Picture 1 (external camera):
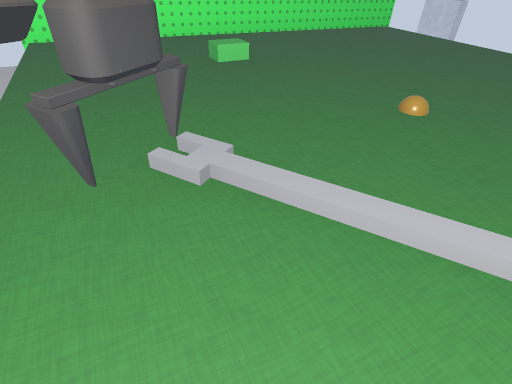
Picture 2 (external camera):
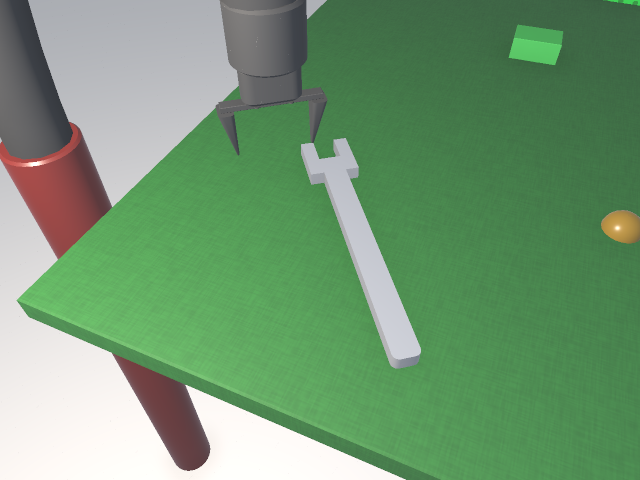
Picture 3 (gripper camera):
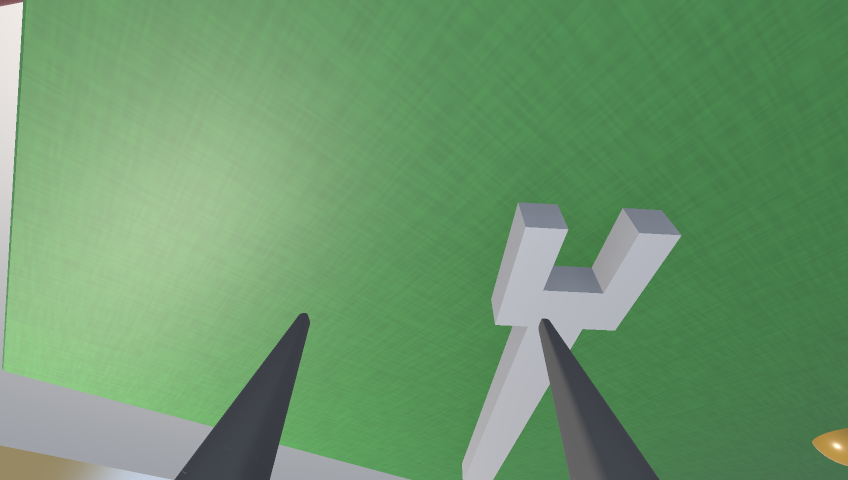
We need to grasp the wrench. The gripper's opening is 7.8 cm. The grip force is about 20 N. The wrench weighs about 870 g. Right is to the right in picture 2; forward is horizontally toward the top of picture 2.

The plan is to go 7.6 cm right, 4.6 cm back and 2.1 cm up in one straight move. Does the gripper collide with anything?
No.
